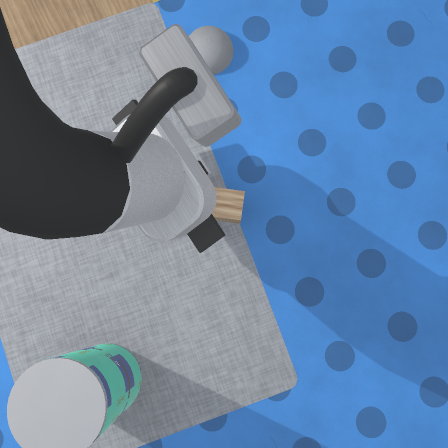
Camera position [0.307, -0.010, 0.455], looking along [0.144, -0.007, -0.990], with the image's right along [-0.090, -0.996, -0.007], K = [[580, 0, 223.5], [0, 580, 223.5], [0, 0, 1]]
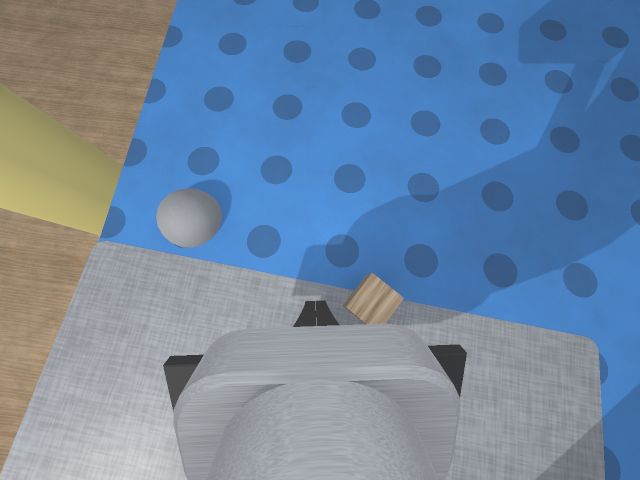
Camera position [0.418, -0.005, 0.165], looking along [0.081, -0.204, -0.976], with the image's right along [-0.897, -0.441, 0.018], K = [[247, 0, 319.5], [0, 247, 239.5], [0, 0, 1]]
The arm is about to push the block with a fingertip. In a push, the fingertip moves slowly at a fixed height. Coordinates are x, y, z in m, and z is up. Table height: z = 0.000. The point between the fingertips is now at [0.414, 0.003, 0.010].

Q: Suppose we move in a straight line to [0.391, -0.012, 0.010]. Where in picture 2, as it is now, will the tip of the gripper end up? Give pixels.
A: [359, 304]

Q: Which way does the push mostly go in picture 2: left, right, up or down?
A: right

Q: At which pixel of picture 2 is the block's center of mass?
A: [371, 302]

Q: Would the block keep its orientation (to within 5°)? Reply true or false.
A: true
